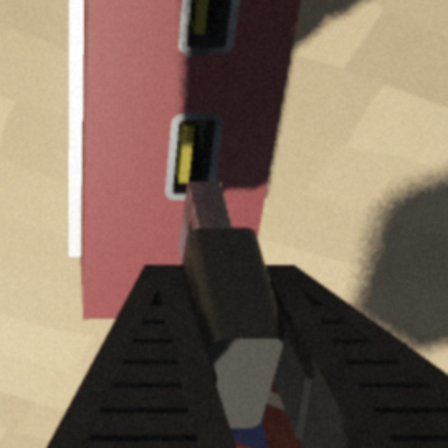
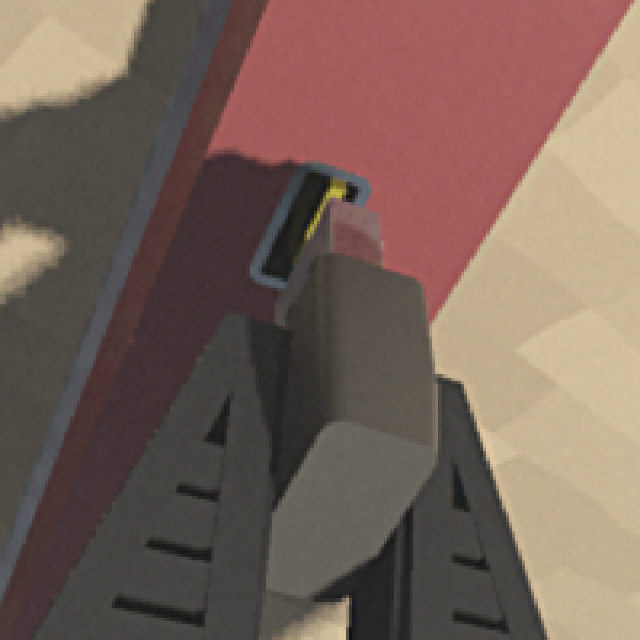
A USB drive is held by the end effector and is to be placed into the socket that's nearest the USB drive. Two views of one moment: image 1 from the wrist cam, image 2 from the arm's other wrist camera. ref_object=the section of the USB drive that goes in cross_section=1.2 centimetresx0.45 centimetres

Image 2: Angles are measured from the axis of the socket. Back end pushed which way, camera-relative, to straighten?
Away from the camera.
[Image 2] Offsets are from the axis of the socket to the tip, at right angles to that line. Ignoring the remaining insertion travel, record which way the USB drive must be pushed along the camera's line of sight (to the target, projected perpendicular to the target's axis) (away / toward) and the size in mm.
Away, 3 mm
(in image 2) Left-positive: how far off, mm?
-1 mm
